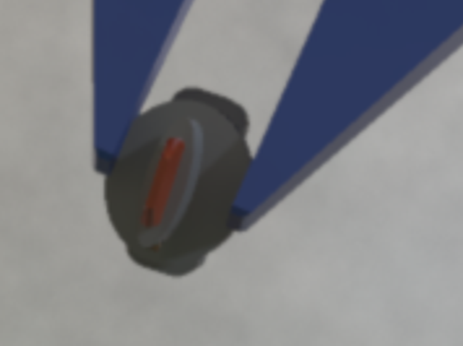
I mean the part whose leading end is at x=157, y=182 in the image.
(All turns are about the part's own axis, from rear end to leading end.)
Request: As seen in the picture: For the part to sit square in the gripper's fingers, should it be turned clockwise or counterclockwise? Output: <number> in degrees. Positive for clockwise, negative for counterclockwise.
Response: 4
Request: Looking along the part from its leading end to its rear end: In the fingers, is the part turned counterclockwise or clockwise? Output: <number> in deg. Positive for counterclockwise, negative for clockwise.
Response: 4
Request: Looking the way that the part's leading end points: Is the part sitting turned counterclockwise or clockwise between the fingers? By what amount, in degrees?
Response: clockwise, 4°
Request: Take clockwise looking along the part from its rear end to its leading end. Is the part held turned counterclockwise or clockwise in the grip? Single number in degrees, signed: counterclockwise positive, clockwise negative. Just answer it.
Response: -4
